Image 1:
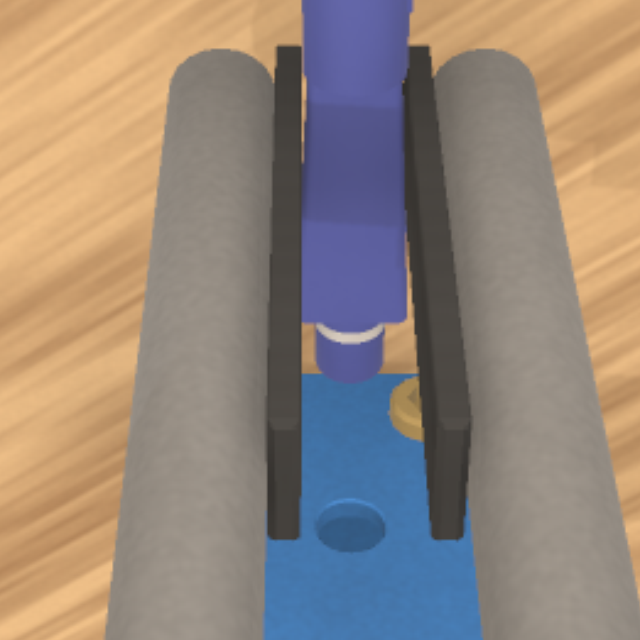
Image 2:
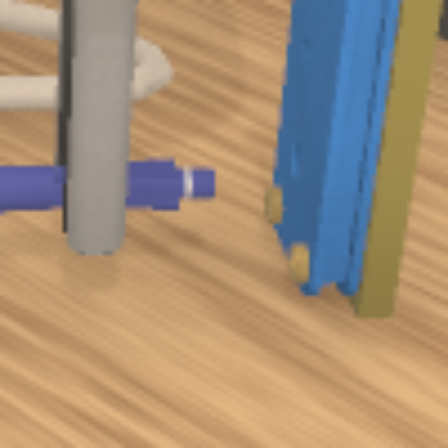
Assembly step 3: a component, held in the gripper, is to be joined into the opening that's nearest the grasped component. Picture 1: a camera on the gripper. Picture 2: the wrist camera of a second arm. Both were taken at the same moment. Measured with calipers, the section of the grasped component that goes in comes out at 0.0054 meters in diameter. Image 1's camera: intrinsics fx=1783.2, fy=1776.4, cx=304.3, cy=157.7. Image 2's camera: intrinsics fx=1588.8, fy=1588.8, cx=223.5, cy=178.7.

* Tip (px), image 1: (349, 361)
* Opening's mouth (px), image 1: (350, 525)
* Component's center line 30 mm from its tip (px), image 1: (355, 36)
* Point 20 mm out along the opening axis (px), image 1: (354, 338)
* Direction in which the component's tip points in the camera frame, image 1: [0.00, 0.82, 0.57]
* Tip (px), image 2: (212, 182)
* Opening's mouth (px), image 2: (295, 159)
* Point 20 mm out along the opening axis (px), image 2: (180, 162)
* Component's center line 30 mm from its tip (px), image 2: (37, 187)
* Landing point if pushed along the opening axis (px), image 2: (293, 180)
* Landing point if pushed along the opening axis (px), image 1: (347, 490)

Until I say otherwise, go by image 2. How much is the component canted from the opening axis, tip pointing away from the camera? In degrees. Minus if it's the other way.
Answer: 0.0

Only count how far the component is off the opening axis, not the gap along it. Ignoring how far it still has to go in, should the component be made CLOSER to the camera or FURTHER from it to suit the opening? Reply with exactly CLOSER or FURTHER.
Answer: CLOSER

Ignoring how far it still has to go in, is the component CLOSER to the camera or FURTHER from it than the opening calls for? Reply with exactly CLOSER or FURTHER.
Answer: FURTHER

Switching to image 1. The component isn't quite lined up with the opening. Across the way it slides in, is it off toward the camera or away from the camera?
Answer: away
